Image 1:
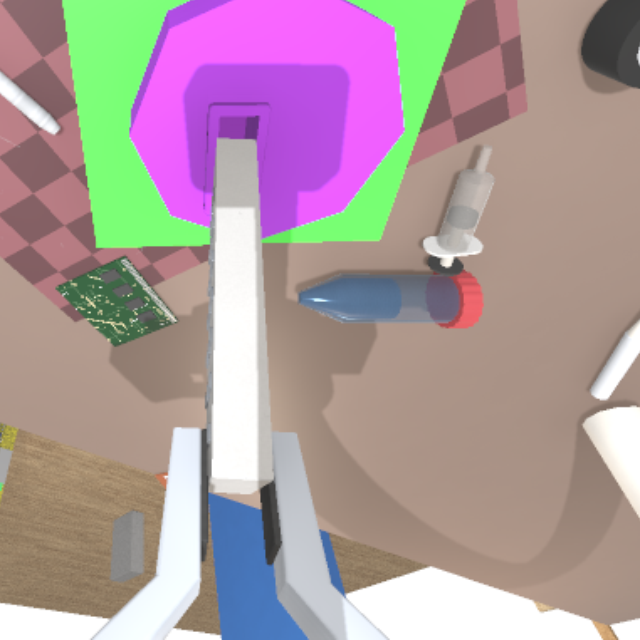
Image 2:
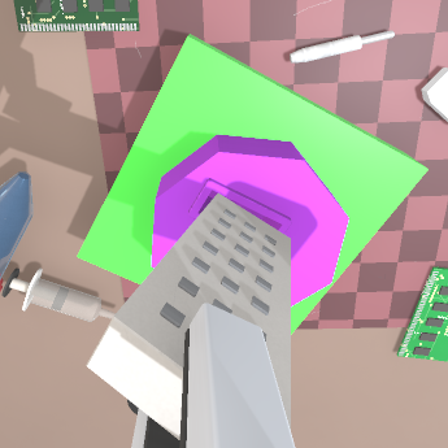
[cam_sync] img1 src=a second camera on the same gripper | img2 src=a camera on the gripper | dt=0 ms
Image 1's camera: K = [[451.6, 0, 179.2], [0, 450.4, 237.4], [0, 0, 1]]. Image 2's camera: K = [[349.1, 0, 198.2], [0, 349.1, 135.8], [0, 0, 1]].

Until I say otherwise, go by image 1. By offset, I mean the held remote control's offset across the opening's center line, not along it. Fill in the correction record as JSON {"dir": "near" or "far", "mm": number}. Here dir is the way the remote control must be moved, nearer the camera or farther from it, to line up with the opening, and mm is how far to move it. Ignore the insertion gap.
{"dir": "far", "mm": 1.6}
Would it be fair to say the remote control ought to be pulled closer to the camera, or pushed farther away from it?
pushed
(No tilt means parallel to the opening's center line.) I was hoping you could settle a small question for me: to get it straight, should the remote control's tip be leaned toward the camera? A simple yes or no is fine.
No
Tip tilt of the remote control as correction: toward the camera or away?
As correction, the tip should be tilted 16° away from the camera.
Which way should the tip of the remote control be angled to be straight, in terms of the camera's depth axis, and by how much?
Away from the camera, 16°
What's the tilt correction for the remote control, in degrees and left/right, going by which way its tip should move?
11° left
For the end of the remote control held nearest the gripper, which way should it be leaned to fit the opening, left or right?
right
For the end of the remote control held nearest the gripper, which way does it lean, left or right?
left
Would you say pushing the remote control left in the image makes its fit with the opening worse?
Yes
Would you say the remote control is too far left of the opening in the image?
Yes
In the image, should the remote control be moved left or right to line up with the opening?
Right
